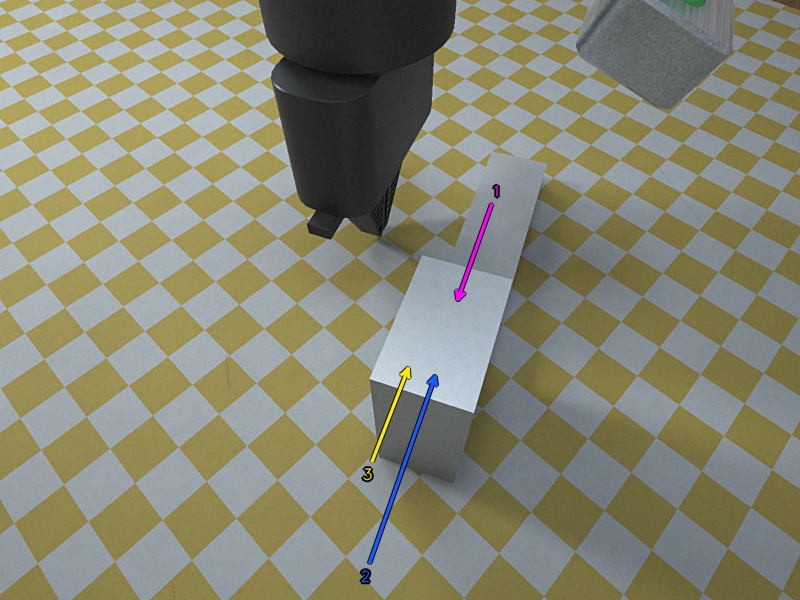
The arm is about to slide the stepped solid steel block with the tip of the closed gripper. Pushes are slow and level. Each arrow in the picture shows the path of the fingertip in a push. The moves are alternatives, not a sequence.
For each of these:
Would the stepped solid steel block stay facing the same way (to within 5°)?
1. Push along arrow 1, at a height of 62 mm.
Yes.
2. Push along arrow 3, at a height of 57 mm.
Yes.
